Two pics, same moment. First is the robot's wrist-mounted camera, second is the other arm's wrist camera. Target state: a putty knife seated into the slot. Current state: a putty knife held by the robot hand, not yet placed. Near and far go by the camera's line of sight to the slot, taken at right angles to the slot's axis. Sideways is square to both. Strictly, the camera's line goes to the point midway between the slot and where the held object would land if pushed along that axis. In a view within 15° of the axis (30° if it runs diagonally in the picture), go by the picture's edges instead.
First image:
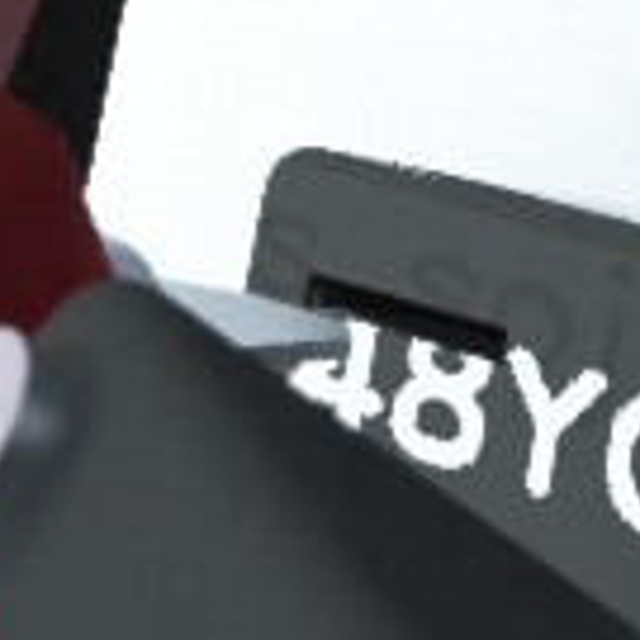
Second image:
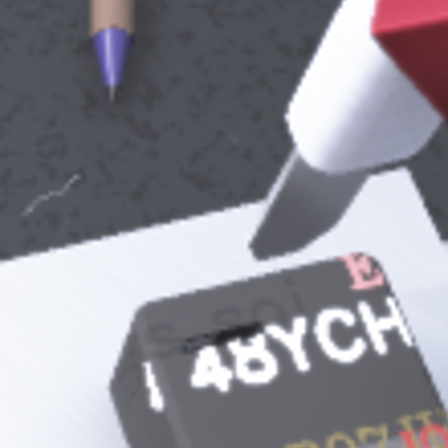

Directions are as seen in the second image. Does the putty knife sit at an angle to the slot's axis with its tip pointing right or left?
Left
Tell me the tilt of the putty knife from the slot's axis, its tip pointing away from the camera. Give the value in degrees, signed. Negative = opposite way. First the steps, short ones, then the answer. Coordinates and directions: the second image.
Tip at (276, 255)
50 mm back along its center line: (387, 74)
If it were straight, that would be at (380, 57)
The difference has a component of 12.7 px closer to the camera
At about 7.28 px/mm, that's 12.7 / 7.28 = 1.7 mm
Its tail end leans asin(1.7 / 50) = 2° that way, so its tip points farther from the camera
Answer: +2
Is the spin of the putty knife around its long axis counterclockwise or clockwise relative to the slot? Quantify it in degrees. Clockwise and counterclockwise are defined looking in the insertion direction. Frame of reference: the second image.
0°
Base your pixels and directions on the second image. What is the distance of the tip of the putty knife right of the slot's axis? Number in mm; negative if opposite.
+1.7
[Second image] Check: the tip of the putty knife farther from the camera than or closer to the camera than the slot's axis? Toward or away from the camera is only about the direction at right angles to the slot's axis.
Farther
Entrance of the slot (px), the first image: (403, 317)
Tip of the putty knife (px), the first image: (297, 313)
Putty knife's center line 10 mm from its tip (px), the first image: (234, 316)
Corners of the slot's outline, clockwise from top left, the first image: (309, 270), (508, 328), (501, 365), (302, 305)
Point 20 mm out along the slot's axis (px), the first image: (300, 308)
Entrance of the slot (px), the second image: (221, 337)
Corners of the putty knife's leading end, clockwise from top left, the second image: (255, 258), (296, 248), (298, 252), (256, 262)
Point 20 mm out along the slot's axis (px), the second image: (248, 283)
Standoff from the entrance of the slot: 27.3 mm
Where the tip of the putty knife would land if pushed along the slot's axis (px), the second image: (236, 332)
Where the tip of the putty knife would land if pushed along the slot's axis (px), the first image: (440, 324)
